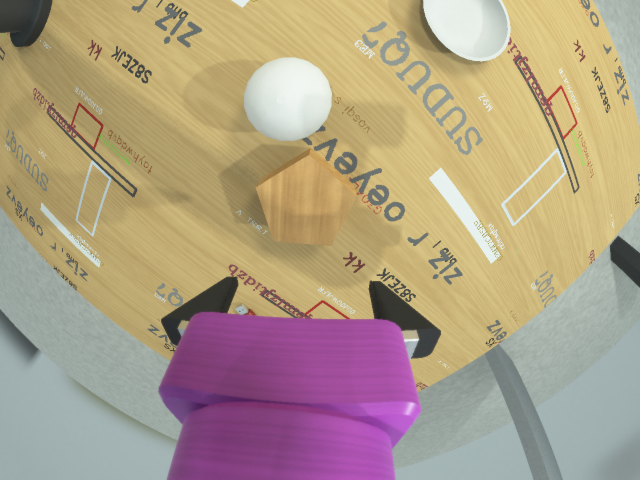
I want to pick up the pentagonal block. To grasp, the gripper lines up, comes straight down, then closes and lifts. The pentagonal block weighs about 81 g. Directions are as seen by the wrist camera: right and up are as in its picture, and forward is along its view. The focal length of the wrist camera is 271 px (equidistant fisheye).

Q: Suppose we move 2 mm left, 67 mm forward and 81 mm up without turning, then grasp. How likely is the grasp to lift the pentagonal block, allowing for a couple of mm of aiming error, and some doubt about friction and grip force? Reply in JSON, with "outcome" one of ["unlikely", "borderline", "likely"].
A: {"outcome": "unlikely"}

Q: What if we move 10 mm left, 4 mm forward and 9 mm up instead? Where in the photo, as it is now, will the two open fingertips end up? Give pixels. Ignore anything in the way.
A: [224, 264] and [351, 269]

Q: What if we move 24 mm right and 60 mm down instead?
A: [280, 374] and [401, 374]

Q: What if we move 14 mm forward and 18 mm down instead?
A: [245, 304] and [364, 308]

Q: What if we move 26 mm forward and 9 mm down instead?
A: [249, 288] and [361, 292]

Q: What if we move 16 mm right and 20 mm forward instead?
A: [270, 276] and [387, 279]

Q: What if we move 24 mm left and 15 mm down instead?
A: [202, 303] and [326, 311]

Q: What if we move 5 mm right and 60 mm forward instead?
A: [266, 269] and [361, 272]
